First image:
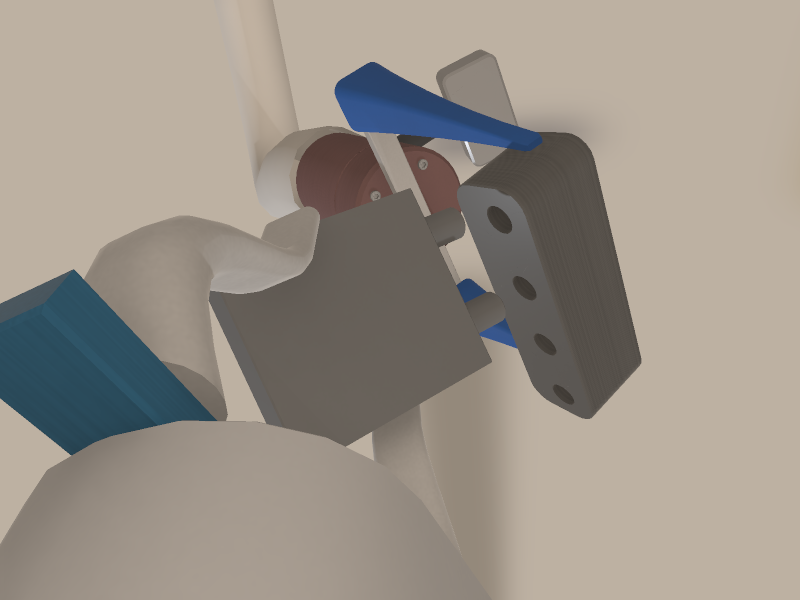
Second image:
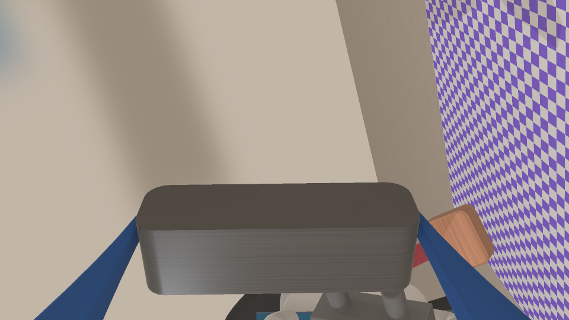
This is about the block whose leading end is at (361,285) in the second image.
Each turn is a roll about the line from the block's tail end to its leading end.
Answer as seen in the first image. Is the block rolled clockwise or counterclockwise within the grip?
counterclockwise
